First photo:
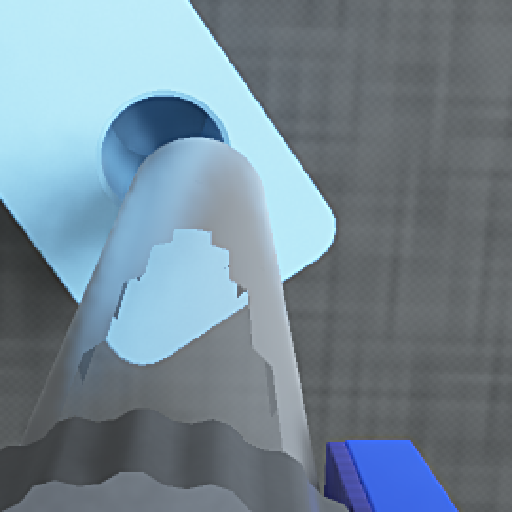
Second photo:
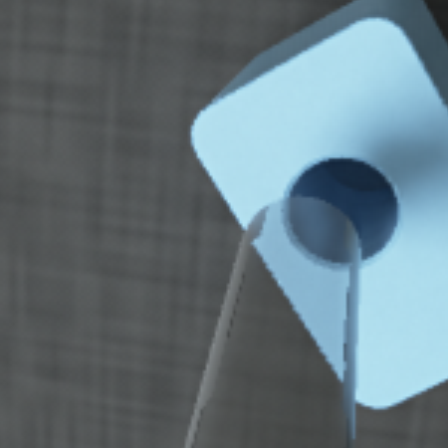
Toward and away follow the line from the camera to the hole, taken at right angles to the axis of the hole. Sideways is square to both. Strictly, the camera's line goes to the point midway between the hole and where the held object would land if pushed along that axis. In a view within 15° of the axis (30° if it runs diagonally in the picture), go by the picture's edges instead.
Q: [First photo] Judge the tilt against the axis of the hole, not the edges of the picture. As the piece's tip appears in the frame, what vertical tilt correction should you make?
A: Tip tilted up

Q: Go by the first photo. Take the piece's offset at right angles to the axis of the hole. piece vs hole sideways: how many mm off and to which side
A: 5 mm, right

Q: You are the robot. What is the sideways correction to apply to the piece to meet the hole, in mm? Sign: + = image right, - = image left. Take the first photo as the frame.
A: -5 mm

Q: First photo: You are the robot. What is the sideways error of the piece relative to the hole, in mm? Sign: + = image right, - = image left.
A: +5 mm

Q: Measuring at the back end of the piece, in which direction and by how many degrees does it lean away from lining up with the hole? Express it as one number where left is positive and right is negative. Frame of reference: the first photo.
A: +4.8°

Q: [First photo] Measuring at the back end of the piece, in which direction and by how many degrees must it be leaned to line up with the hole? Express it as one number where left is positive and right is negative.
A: -4.8°

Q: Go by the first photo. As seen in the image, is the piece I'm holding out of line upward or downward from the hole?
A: downward

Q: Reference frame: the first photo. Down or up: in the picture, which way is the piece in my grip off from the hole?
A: down
